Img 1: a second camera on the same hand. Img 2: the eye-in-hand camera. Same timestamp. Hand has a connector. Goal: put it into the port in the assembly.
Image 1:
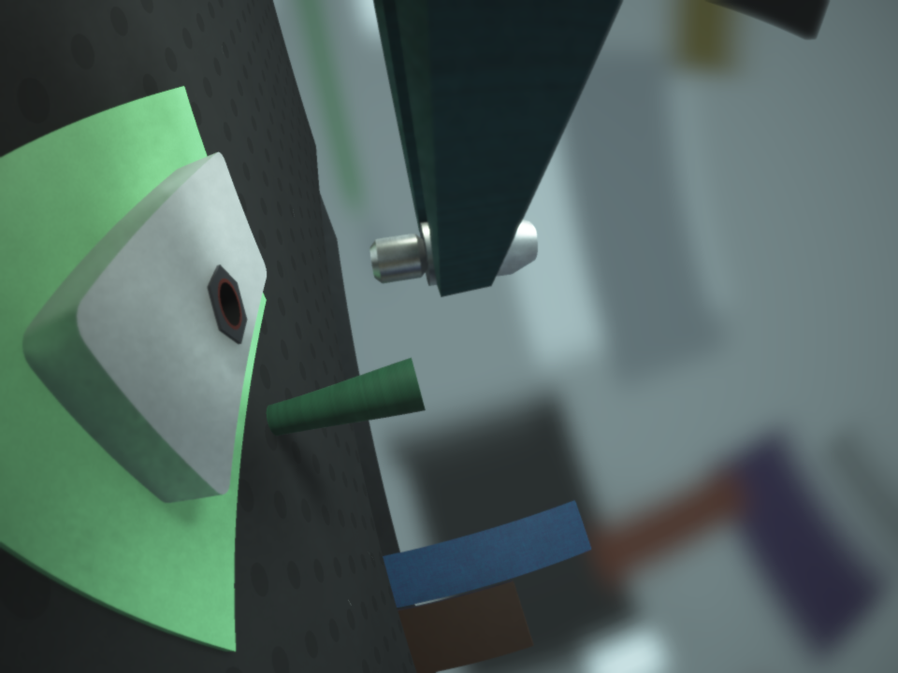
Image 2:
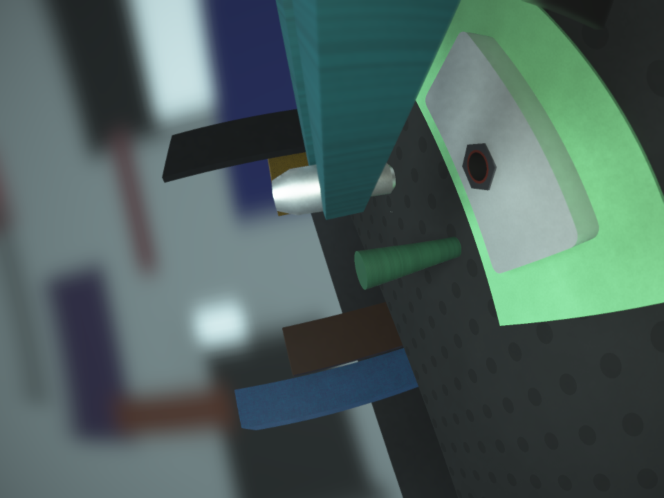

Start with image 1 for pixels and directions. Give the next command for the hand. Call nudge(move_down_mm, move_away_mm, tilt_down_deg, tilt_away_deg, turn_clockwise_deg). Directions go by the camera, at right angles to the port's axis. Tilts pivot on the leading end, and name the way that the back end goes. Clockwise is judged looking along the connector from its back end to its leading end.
nudge(0.0, 0.0, -5, 1, 0)
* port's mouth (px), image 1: (230, 304)
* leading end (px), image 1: (372, 262)
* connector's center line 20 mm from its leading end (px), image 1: (446, 251)
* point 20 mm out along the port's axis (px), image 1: (295, 284)
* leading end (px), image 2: (391, 177)
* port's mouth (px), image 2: (477, 166)
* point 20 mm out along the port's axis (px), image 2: (440, 171)
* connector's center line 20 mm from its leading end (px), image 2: (339, 184)
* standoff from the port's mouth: 41.7 mm
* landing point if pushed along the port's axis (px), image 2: (477, 166)
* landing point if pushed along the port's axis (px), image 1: (230, 303)
